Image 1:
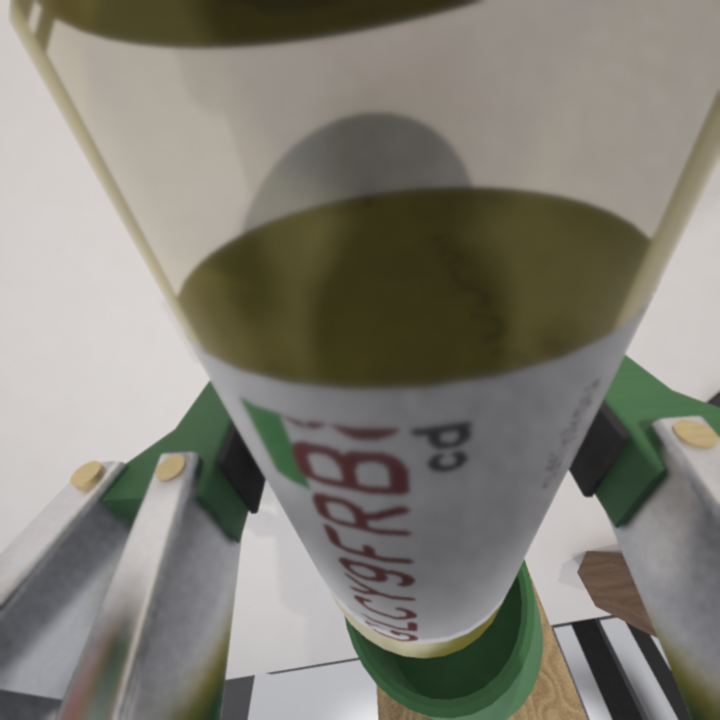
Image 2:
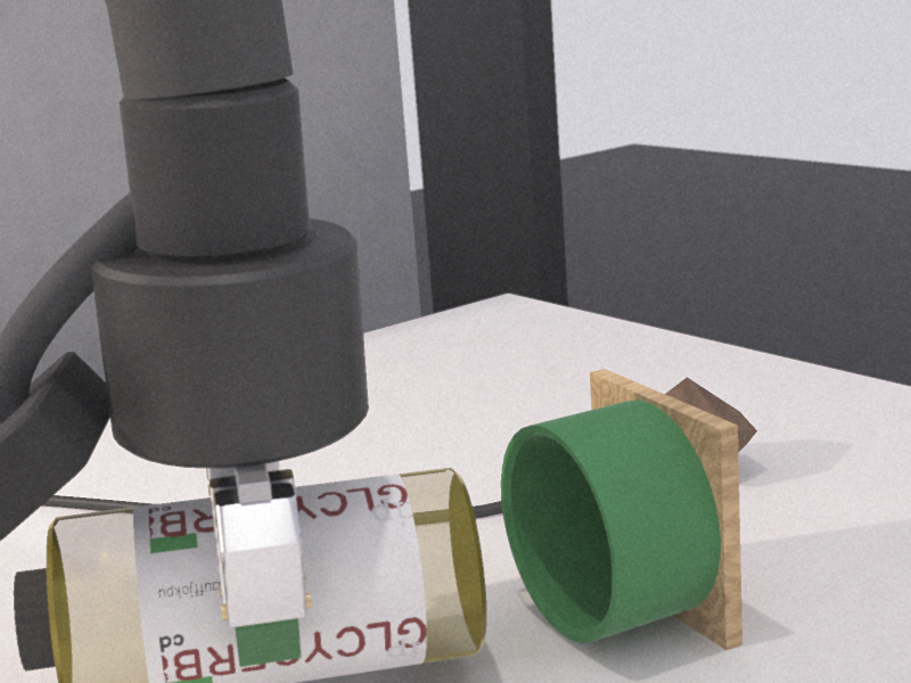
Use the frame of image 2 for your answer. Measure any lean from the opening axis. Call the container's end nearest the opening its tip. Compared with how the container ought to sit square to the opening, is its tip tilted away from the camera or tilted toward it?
Toward it

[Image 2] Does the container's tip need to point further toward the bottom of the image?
No

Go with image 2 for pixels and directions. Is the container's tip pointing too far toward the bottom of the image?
Yes

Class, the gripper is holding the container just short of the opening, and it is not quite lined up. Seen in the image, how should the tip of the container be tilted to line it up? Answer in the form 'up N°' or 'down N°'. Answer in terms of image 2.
up 8°

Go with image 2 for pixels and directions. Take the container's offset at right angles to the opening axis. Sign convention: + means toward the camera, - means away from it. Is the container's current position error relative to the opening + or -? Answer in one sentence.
The error is -.

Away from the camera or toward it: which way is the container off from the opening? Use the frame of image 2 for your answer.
away
